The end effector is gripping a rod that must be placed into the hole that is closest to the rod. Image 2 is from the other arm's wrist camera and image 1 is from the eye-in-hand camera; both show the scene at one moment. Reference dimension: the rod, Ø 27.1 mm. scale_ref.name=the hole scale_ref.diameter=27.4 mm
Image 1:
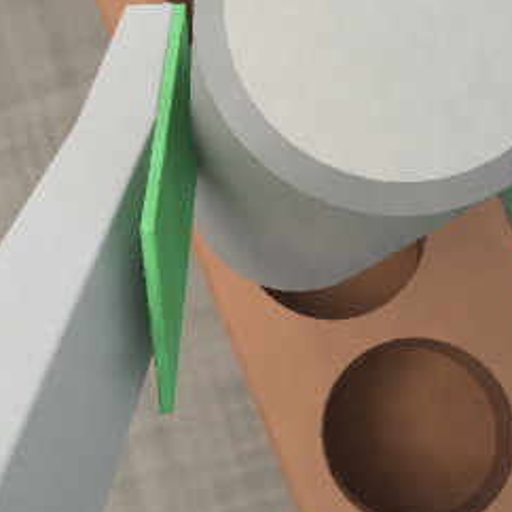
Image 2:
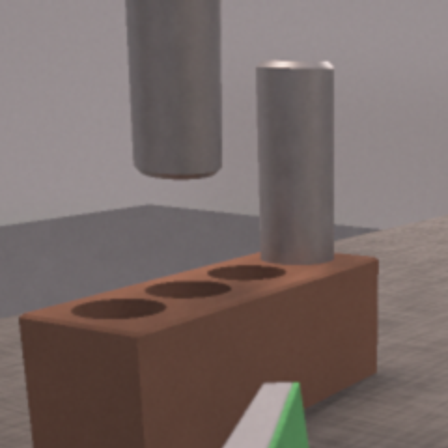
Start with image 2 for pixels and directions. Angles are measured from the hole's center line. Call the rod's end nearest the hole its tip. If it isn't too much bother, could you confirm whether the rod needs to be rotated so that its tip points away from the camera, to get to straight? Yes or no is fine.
No
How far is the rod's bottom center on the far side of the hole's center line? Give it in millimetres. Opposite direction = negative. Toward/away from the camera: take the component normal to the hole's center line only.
4.3
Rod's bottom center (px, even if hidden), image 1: (294, 184)
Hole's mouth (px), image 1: (331, 226)
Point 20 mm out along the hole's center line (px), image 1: (330, 208)
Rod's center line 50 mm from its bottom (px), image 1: (331, 122)
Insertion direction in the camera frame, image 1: [0.15, 0.18, 0.97]
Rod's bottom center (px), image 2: (178, 172)
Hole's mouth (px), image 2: (188, 289)
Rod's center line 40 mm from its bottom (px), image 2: (174, 32)
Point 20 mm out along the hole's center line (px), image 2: (184, 225)
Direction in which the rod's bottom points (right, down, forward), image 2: [-0.05, 0.90, 0.44]
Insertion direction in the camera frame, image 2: [-0.01, 0.94, 0.35]
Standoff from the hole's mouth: 35.6 mm
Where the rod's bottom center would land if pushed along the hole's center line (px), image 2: (184, 286)
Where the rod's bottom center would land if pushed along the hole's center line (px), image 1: (301, 218)
